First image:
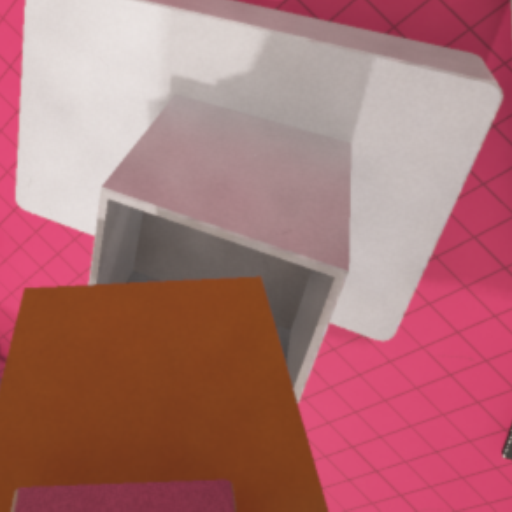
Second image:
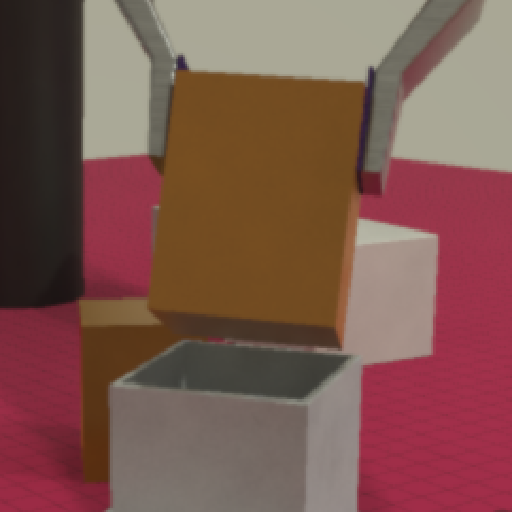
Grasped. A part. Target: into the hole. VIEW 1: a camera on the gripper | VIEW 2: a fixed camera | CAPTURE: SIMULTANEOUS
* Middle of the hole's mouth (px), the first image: [194, 320]
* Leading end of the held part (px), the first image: [148, 364]
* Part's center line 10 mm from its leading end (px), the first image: [149, 418]
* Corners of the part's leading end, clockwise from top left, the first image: [24, 287], [261, 276], [255, 431], [53, 439]
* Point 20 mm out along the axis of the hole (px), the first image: [161, 410]
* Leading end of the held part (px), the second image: [248, 330]
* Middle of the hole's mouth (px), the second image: [239, 368]
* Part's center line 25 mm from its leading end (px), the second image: [262, 218]
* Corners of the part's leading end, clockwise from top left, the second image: [146, 309], [335, 327], [342, 350], [173, 333]
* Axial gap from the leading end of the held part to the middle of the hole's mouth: 10.2 mm
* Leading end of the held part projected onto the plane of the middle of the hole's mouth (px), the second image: [248, 375]
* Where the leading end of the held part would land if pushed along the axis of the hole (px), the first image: [165, 323]
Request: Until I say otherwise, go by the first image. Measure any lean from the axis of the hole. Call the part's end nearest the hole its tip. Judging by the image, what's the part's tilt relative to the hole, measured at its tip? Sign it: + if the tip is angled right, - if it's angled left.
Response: -21°
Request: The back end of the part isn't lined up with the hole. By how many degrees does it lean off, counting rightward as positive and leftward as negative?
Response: +21°
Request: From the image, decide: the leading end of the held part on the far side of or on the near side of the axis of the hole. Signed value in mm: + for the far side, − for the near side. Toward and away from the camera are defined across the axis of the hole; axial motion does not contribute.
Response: +4.2
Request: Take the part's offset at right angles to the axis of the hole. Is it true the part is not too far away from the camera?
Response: No
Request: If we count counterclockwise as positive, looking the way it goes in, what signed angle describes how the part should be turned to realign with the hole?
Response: -11°
